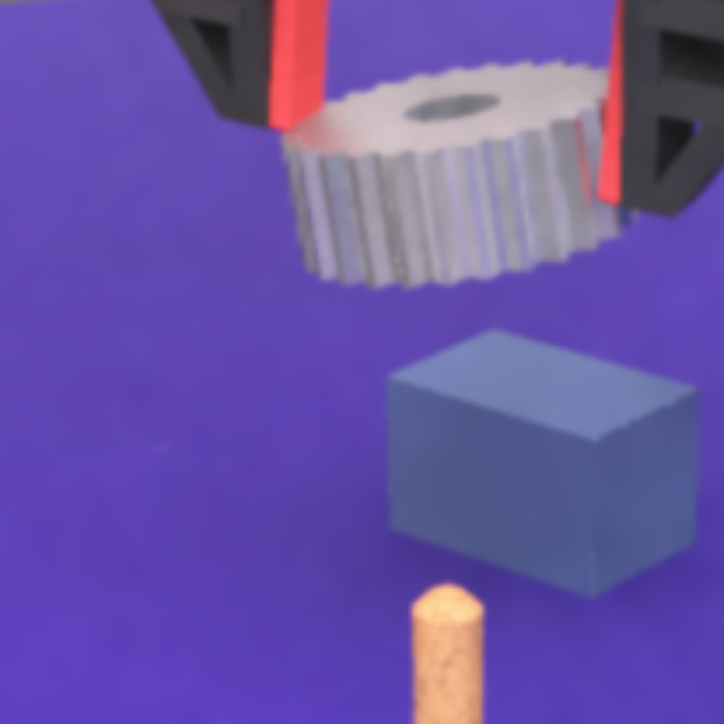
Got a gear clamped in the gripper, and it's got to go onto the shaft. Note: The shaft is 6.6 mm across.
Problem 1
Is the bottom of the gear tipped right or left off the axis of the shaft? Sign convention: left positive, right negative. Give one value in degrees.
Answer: -8
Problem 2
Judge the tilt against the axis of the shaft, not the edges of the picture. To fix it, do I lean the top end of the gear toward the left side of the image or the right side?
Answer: Right side
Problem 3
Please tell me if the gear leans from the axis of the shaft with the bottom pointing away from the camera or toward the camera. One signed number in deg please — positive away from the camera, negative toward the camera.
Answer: -4
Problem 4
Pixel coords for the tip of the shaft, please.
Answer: [447, 594]
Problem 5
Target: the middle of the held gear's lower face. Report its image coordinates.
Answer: [470, 234]
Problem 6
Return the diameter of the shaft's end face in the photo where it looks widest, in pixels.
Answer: 36 px
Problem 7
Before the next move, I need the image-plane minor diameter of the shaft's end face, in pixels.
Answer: 15 px
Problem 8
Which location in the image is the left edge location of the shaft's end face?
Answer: [428, 594]
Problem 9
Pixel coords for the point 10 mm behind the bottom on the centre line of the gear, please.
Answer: [453, 126]
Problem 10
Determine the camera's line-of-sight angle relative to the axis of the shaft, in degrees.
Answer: 65 degrees
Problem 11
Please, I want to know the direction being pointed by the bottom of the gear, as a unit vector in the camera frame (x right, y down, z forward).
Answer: [0.16, 0.92, 0.36]
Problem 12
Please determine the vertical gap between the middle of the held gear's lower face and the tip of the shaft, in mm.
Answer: 35.5 mm
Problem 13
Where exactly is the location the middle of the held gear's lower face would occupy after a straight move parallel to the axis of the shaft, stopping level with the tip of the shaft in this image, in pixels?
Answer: [475, 591]
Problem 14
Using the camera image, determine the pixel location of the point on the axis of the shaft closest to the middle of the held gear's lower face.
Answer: [441, 236]
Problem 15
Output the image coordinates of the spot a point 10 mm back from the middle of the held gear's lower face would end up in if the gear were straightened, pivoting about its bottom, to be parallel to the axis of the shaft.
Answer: [469, 127]
